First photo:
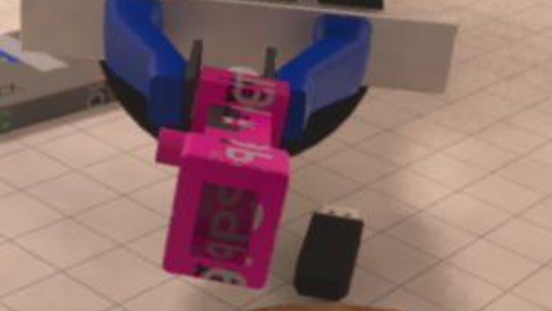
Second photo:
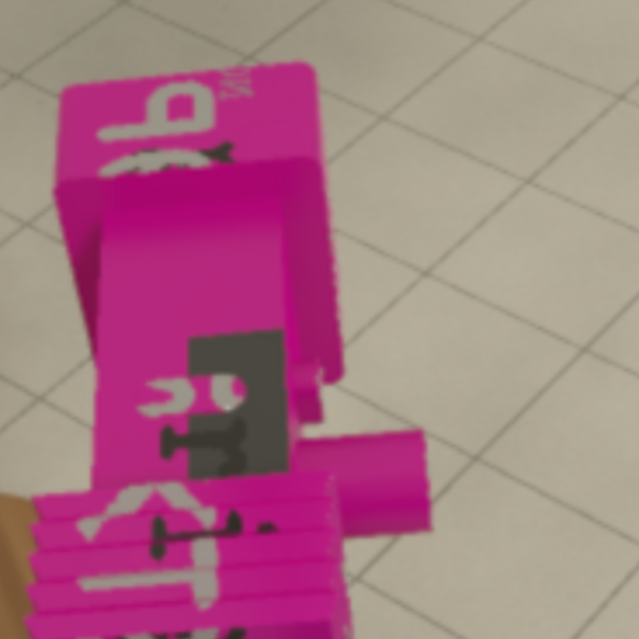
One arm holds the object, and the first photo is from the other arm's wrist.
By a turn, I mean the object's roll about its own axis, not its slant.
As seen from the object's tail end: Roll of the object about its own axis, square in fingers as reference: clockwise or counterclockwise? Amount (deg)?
6 degrees counterclockwise
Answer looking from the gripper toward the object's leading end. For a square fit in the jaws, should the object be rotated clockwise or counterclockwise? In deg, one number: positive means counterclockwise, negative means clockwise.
-6
